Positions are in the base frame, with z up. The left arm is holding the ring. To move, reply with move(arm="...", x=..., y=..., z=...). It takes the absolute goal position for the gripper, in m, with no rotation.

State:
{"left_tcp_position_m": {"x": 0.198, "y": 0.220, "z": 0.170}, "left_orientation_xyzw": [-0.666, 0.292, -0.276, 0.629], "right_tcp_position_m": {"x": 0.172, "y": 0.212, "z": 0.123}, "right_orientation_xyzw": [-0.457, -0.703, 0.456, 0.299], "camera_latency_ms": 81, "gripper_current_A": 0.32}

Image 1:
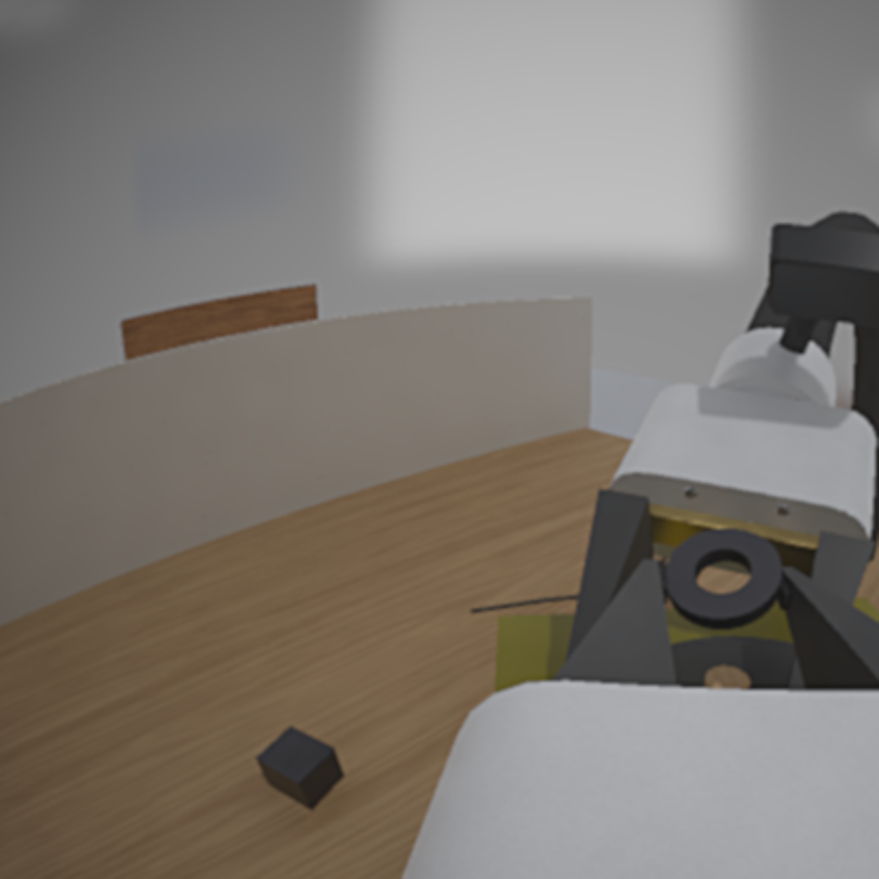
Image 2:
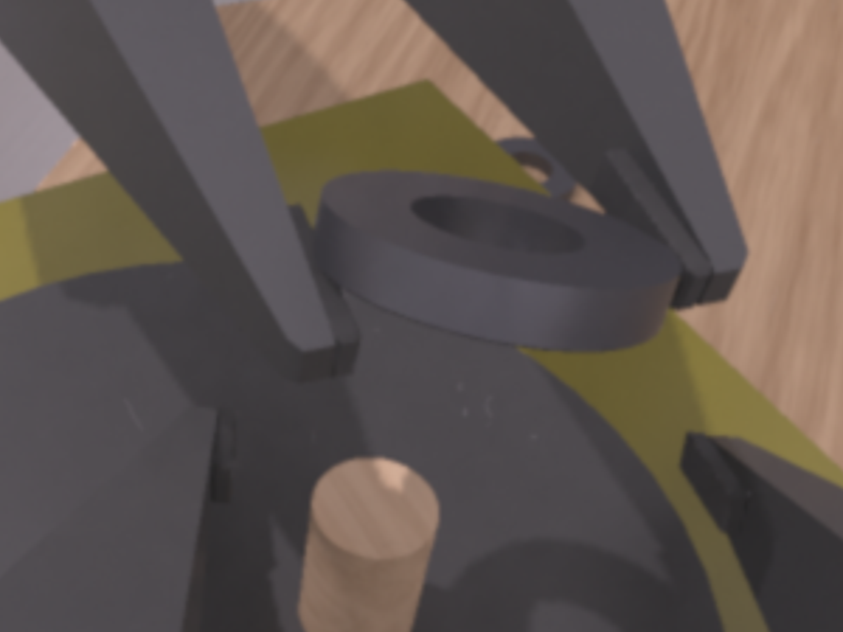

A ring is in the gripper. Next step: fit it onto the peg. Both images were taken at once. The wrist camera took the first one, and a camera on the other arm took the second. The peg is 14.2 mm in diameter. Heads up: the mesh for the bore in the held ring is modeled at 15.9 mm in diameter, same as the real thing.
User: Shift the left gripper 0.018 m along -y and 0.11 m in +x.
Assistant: move(arm="left", x=0.308, y=0.202, z=0.170)

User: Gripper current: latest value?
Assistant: 0.32 A

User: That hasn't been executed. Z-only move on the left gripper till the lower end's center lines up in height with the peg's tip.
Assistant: move(arm="left", x=0.198, y=0.220, z=0.136)
